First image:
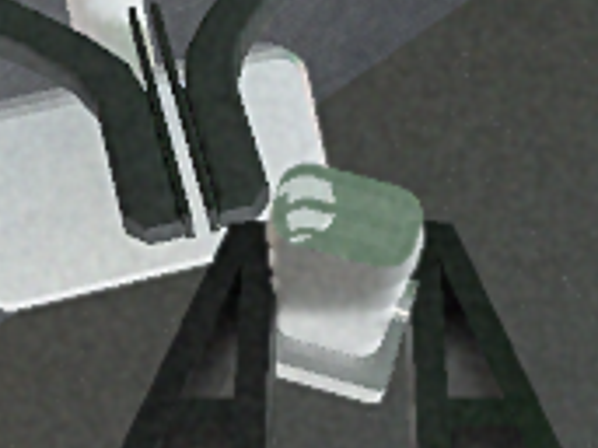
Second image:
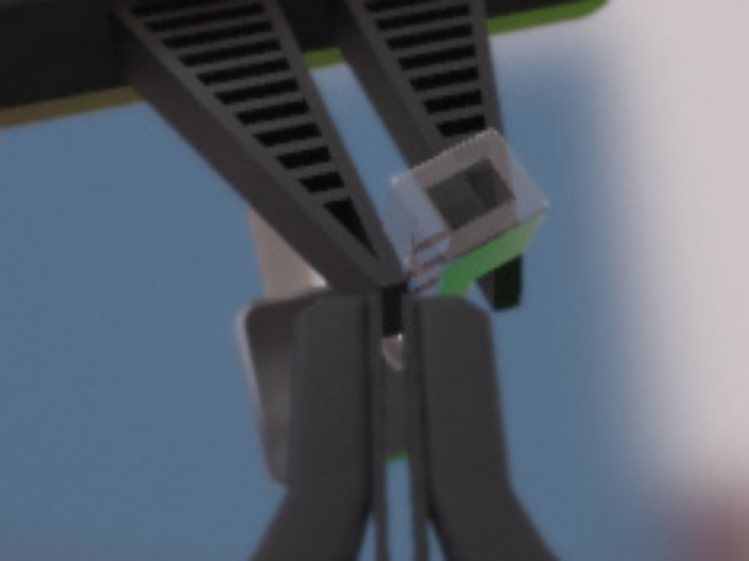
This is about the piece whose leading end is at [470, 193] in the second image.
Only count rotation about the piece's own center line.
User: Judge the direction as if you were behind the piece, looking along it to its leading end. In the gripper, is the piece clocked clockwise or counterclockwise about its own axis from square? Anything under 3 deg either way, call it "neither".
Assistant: clockwise

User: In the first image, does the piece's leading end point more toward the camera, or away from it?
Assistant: away

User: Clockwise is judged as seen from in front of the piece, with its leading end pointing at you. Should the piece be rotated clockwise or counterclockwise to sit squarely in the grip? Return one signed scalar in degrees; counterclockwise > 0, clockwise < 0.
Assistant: -16

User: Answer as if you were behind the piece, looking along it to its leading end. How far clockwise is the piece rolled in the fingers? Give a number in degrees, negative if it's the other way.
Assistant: 16
